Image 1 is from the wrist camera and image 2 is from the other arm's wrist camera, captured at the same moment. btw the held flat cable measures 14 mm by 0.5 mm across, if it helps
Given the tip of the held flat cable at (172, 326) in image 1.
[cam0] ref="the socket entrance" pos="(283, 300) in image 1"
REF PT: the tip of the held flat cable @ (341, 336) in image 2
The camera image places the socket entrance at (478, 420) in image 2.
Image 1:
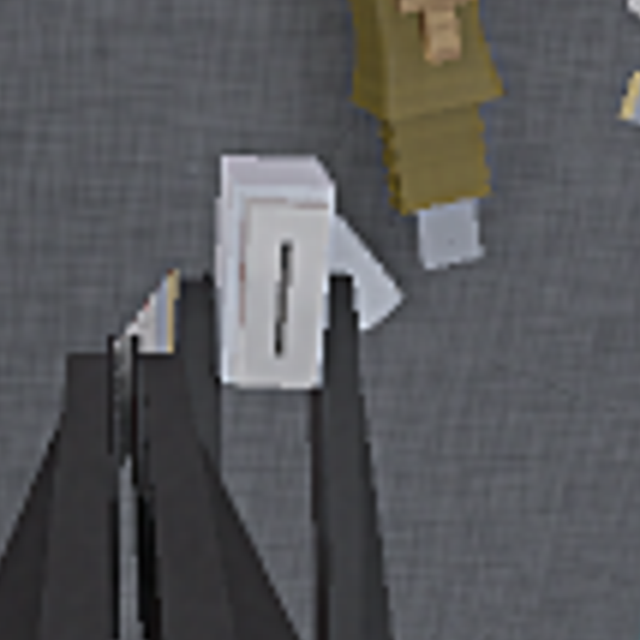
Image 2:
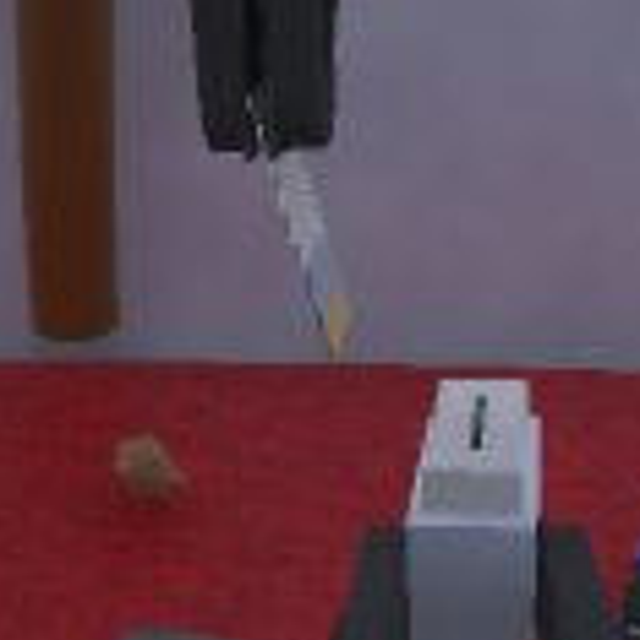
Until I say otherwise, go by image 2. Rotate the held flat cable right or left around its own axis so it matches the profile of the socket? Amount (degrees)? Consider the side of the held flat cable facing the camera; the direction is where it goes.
2 degrees left
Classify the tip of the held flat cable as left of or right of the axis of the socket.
left
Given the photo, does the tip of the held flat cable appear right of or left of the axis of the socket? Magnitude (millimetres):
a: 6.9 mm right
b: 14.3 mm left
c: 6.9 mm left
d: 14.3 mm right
b
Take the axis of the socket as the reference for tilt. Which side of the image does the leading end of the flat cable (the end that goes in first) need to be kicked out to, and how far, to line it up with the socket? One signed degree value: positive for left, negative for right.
14°
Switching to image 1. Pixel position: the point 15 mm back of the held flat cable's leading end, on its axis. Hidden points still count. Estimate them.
(144, 369)
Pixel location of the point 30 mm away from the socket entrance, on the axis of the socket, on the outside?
(317, 387)
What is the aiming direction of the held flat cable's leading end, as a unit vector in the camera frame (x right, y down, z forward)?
[0.22, -0.30, 0.93]
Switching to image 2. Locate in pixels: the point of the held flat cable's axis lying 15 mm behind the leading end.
(299, 204)
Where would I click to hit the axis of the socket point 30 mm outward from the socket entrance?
(476, 149)
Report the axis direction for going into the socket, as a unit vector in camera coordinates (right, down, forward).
[0.01, 0.87, 0.49]
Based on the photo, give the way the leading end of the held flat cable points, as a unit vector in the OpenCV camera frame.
[0.26, 0.85, 0.46]
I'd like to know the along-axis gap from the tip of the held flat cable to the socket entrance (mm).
9.9
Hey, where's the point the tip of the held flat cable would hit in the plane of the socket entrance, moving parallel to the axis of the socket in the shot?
(346, 420)
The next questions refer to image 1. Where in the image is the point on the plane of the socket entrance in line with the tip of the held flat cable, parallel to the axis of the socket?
(168, 301)
